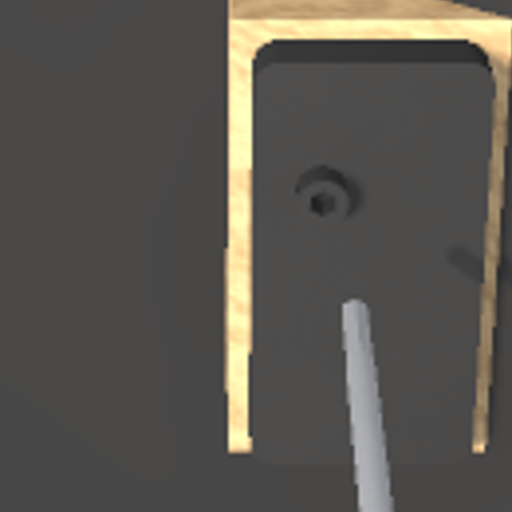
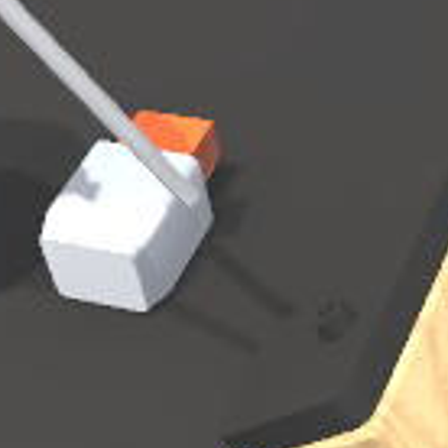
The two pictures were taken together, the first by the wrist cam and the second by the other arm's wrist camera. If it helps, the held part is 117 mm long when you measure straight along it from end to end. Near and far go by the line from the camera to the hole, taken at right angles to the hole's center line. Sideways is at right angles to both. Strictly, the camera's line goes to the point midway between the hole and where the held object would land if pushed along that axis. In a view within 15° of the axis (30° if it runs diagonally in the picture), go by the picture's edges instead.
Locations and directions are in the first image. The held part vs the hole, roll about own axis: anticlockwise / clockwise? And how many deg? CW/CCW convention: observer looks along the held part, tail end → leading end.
Can't tell exactly from this view: somewhere between 37 degrees clockwise and 5 degrees anticlockwise. I'd look again from closer, or from another side.
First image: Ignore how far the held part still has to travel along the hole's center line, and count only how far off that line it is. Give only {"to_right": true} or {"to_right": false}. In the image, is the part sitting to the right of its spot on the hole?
{"to_right": true}
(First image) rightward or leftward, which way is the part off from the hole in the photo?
rightward
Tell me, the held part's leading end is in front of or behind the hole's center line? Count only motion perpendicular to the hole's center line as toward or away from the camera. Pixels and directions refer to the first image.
in front
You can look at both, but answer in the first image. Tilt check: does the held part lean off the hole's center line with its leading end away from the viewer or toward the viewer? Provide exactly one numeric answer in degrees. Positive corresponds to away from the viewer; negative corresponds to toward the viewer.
0
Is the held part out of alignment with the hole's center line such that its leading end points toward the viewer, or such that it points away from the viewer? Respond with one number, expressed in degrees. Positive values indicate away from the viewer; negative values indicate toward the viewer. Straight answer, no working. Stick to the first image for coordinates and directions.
0
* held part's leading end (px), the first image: (354, 309)
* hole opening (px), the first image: (323, 203)
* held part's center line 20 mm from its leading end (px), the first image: (366, 419)
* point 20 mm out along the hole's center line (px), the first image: (332, 291)
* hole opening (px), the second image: (326, 310)
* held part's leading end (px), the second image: (193, 201)
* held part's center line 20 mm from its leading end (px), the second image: (98, 102)
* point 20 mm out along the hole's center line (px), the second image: (241, 221)
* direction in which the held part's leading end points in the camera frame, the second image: [0.62, 0.63, 0.48]
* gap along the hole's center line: 27.2 mm
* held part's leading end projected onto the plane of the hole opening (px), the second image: (312, 324)
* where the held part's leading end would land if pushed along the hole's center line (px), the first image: (339, 188)
